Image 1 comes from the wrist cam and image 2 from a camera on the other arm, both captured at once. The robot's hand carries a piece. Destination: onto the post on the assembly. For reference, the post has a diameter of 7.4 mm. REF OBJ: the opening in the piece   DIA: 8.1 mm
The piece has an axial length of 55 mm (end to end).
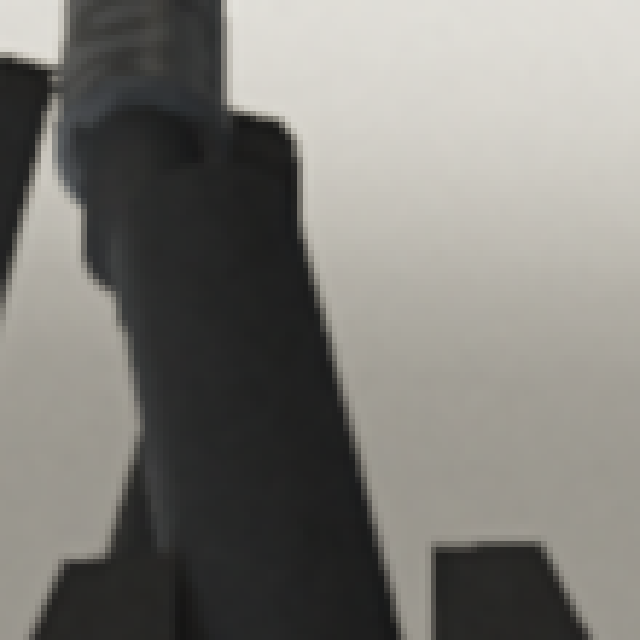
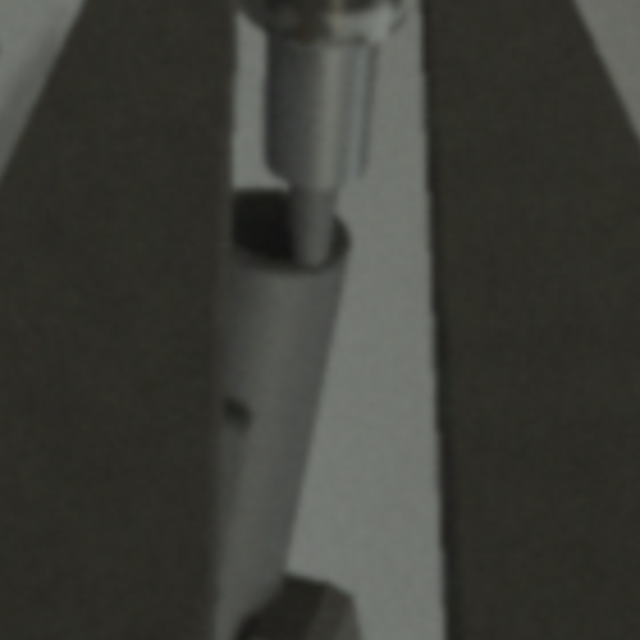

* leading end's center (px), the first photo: x=207, y=242
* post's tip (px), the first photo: x=137, y=318
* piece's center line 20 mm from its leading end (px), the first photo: x=252, y=462
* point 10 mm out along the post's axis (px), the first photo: x=134, y=414
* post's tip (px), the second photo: x=310, y=255
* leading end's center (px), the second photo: x=276, y=227
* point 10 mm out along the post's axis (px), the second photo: x=303, y=380
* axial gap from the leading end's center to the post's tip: 3.0 mm
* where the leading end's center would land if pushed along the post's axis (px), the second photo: x=277, y=190
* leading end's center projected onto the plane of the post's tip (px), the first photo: x=207, y=214
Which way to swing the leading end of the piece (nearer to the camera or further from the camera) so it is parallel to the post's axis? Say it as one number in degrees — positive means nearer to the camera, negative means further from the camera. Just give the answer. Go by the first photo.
-3
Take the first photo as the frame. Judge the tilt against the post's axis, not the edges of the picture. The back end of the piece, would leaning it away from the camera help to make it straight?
No
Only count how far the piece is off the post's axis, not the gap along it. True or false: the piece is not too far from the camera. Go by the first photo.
True
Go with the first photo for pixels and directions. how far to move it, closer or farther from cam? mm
farther, 6.8 mm
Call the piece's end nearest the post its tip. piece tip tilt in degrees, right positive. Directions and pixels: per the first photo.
-6
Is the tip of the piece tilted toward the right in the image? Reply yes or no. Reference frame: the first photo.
no
